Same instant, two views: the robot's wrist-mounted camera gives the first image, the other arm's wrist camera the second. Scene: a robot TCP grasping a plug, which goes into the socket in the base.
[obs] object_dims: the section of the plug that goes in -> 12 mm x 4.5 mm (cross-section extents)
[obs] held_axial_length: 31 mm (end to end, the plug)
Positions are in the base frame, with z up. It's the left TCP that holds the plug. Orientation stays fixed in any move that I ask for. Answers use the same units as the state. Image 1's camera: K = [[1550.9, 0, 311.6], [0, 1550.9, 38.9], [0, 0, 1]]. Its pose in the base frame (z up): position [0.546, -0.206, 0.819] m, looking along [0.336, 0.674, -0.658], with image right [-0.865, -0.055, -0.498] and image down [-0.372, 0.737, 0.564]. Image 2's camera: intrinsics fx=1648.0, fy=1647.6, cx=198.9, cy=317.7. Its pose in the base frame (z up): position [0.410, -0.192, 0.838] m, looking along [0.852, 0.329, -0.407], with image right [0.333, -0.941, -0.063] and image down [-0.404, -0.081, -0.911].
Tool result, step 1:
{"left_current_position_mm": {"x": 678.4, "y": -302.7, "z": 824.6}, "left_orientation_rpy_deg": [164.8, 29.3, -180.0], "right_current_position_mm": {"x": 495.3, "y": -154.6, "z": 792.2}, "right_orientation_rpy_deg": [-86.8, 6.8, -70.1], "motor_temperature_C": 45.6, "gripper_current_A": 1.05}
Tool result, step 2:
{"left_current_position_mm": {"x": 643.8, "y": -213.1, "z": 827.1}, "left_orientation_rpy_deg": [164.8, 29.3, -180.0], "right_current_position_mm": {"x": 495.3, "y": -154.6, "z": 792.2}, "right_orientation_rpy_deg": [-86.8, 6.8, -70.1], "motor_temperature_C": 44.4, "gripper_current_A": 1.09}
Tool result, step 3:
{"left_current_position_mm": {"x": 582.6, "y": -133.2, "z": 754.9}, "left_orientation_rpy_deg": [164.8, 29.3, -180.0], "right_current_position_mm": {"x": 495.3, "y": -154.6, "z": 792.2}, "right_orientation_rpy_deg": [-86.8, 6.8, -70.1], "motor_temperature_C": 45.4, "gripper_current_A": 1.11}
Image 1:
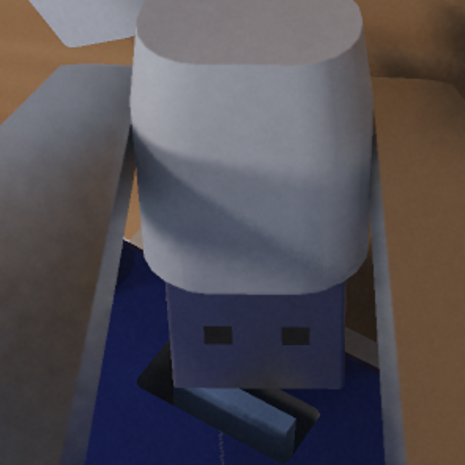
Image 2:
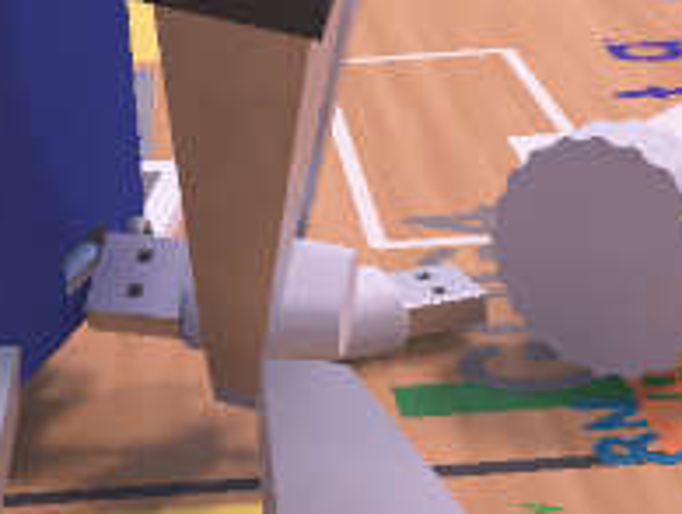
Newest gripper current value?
1.11 A
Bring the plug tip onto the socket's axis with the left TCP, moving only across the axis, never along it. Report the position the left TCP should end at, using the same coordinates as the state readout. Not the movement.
{"x": 583.7, "y": -133.2, "z": 757.4}
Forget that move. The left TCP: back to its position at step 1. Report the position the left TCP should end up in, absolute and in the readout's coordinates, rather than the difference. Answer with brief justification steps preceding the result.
Now at {"x": 582.6, "y": -133.2, "z": 754.9}
Move by {"x": 95.8, "y": -169.5, "z": 69.7}
x: 582.6 + 95.8 = 678.4
y: -133.2 - 169.5 = -302.7
z: 754.9 + 69.7 = 824.6
Final answer: {"x": 678.4, "y": -302.7, "z": 824.6}
